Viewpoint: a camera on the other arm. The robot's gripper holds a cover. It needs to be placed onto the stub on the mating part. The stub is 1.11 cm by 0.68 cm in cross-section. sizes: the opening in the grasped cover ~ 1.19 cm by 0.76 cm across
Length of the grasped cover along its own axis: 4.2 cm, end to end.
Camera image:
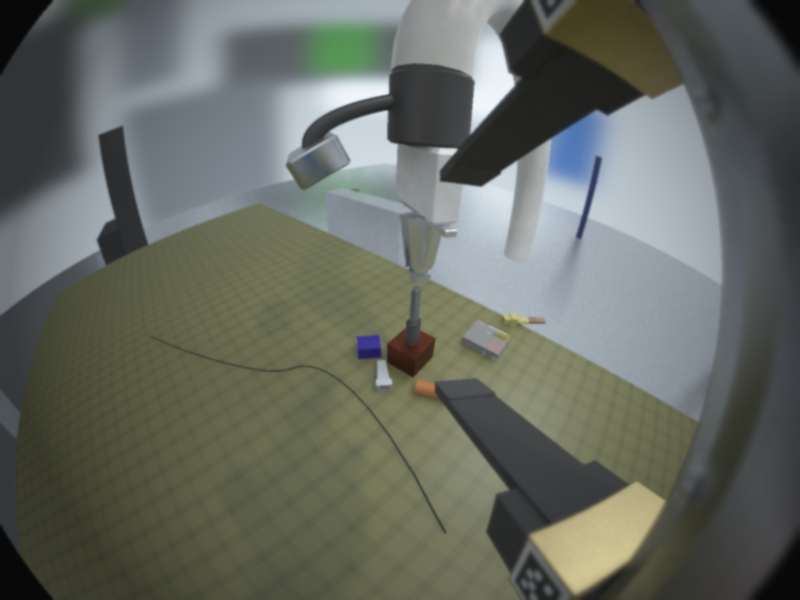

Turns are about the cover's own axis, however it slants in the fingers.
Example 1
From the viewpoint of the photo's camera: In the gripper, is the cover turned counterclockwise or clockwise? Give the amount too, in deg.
0 degrees
